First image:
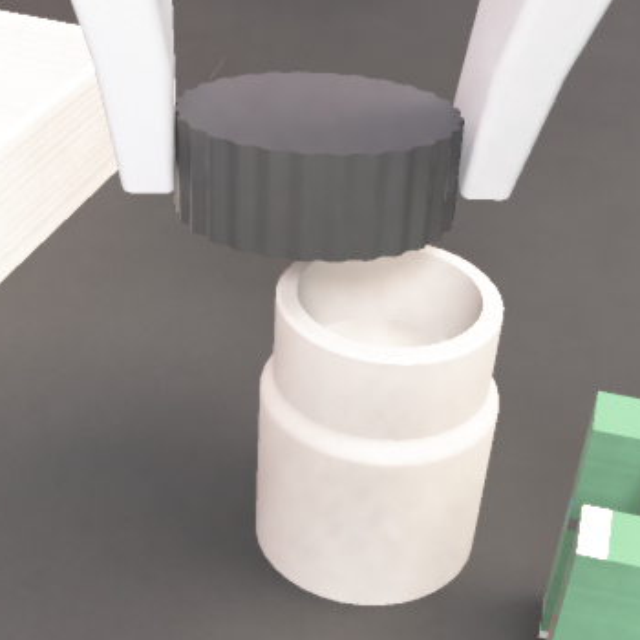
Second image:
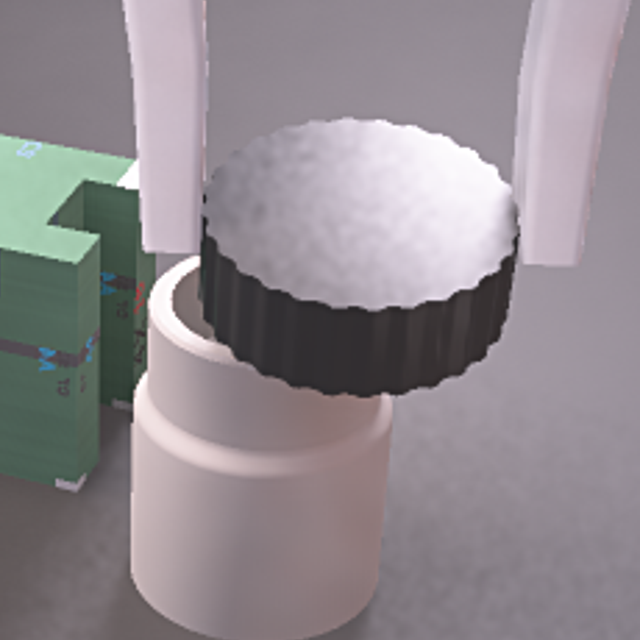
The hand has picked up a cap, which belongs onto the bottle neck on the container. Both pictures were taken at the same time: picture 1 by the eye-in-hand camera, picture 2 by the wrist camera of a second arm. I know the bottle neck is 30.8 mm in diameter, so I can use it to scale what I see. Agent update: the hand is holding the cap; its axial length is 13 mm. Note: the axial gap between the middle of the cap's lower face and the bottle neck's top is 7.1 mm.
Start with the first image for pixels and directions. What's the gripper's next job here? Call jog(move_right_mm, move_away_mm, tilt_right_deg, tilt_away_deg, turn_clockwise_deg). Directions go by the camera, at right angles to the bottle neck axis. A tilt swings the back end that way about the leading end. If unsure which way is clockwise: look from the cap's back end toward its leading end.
jog(11.1, -8.6, 1, -8, 0)
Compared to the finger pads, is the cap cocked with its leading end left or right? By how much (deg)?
0 degrees
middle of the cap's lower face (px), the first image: (314, 208)
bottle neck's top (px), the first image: (390, 293)
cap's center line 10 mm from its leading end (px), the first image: (318, 135)
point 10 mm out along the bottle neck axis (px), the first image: (397, 227)
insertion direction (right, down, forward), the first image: [-0.06, 0.75, 0.65]
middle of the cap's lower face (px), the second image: (351, 296)
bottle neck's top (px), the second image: (268, 301)
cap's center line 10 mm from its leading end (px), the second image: (357, 232)
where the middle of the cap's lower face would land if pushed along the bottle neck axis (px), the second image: (347, 345)
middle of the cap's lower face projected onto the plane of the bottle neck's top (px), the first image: (312, 254)
